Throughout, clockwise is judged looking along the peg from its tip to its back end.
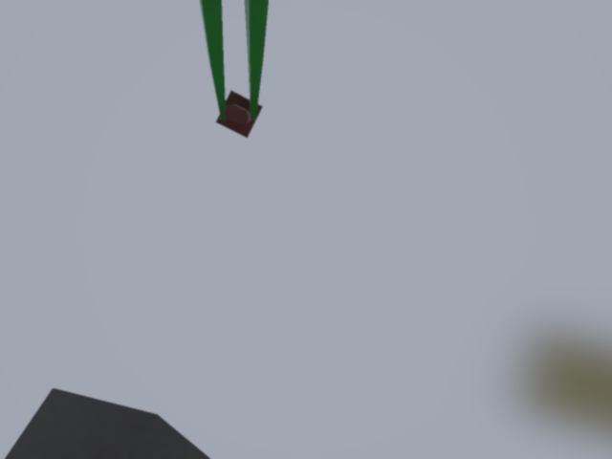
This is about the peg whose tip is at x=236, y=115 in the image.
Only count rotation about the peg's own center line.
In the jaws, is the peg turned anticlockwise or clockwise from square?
Clockwise
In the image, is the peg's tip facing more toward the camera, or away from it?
Toward
